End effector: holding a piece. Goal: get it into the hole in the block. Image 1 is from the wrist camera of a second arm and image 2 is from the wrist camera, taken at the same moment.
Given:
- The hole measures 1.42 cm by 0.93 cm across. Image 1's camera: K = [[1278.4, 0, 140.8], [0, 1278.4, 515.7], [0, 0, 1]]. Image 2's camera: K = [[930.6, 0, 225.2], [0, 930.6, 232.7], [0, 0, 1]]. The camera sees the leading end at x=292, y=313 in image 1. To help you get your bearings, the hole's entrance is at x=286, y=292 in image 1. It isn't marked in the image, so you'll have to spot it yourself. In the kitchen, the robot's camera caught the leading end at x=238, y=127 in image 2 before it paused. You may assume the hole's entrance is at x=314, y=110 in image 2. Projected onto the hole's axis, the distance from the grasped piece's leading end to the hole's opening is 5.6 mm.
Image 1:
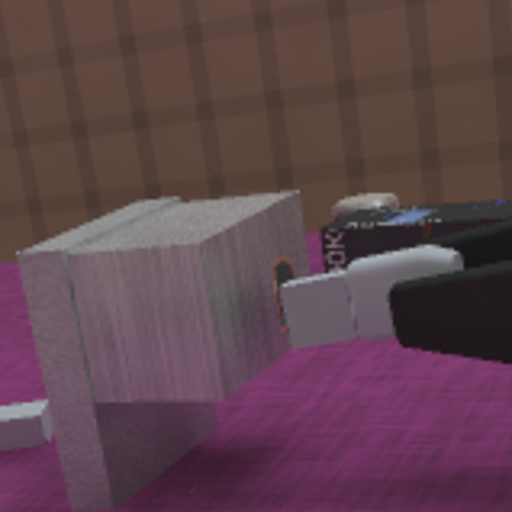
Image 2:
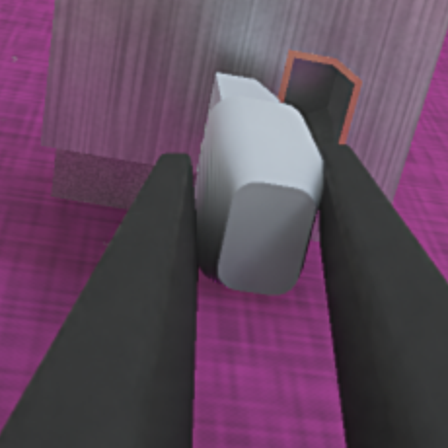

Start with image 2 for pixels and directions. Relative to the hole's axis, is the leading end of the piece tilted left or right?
left
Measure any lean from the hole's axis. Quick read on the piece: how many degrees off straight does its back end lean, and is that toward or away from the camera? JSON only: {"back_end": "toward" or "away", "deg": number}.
{"back_end": "toward", "deg": 5.3}
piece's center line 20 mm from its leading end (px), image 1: x=378, y=297
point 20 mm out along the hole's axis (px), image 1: x=369, y=287
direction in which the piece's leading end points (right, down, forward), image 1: [-0.86, 0.09, 0.51]
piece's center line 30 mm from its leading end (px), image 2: x=258, y=210
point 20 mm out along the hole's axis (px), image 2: x=327, y=171
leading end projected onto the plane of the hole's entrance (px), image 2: x=238, y=111
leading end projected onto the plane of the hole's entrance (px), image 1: x=269, y=314
